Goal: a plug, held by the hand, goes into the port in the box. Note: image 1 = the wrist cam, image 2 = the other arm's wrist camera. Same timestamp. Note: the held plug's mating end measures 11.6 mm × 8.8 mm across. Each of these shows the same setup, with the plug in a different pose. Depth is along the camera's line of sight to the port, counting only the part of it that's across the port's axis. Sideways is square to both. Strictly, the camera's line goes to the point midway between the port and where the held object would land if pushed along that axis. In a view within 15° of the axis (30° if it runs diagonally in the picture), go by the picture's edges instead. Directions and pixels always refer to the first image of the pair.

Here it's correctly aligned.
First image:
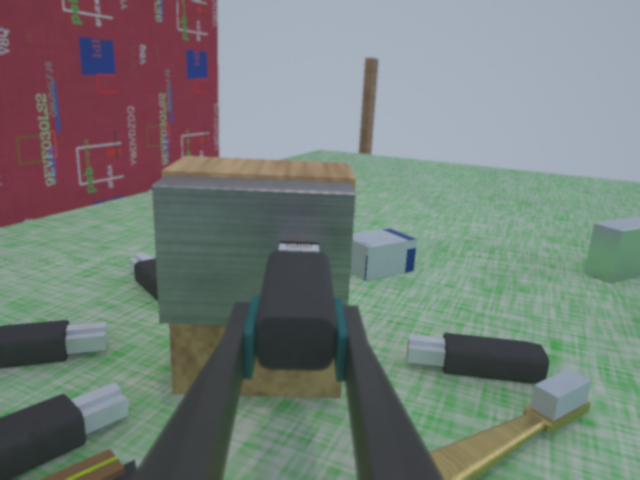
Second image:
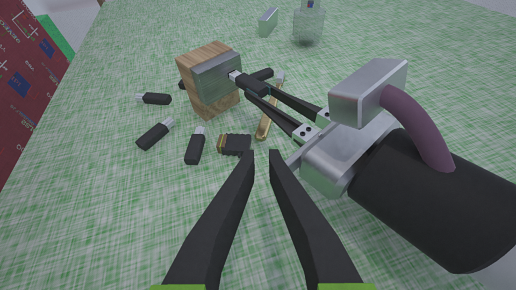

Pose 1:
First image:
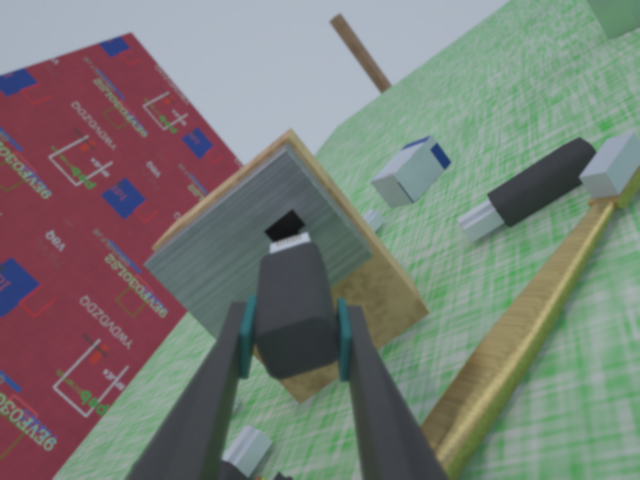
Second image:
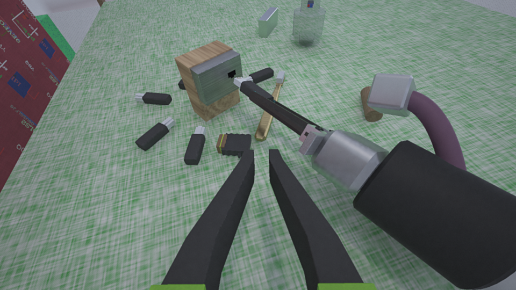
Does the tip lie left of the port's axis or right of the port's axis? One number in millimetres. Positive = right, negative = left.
3.0
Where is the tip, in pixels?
(292, 247)
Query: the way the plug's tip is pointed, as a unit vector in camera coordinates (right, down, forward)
[-0.07, -0.35, 0.93]

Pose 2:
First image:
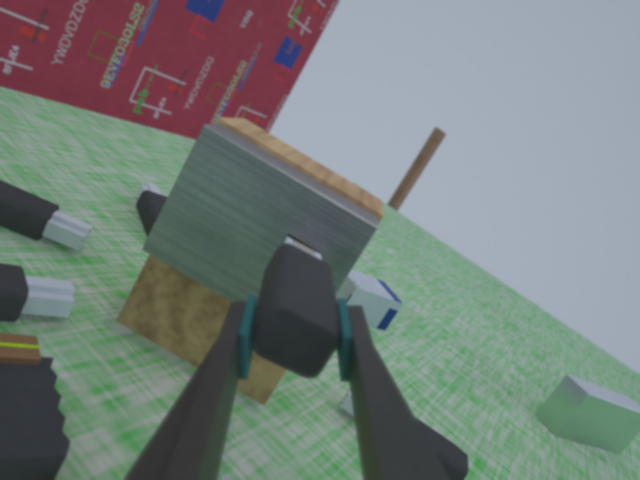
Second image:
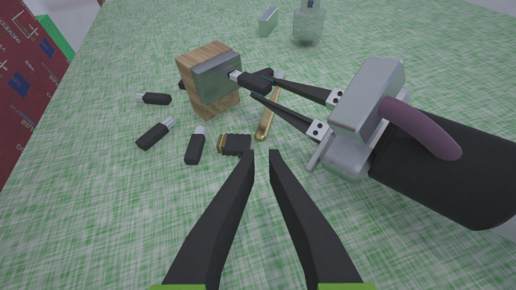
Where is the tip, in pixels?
(298, 254)
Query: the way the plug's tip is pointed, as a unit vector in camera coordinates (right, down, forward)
[-0.03, -0.30, 0.95]
